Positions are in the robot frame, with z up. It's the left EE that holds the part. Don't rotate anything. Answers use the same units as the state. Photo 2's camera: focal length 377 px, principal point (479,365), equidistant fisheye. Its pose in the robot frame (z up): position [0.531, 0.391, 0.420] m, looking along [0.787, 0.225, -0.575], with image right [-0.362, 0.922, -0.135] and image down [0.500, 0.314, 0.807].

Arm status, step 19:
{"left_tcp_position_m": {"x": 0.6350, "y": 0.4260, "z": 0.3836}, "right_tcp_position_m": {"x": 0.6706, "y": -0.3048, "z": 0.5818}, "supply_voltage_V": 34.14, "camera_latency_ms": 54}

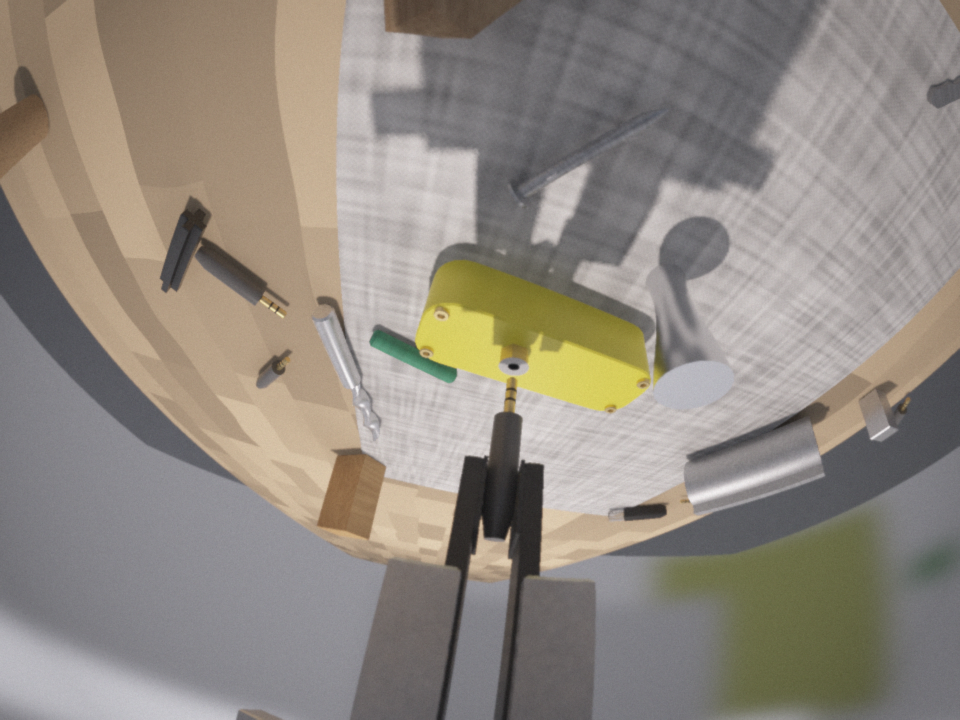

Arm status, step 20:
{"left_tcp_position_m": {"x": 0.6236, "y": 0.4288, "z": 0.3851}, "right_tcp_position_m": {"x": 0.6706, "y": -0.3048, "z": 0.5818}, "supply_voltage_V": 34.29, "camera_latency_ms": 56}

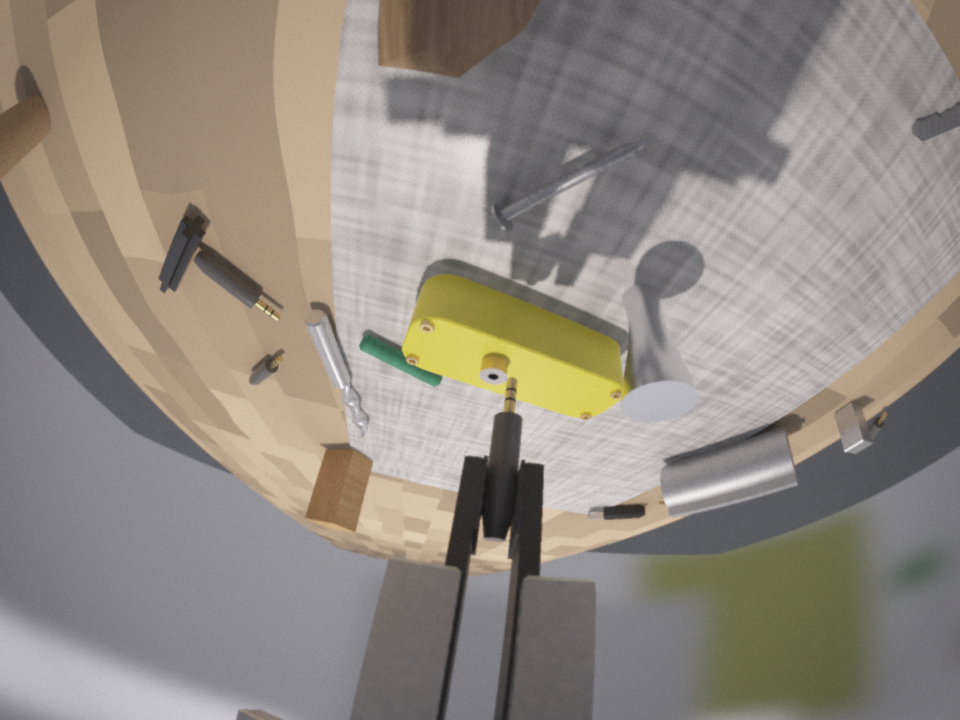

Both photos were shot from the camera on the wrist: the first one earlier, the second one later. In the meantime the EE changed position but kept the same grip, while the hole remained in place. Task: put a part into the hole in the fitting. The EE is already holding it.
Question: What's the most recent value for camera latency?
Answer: 56 ms
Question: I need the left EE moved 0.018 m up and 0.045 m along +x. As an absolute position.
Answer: {"x": 0.6686, "y": 0.4288, "z": 0.4031}
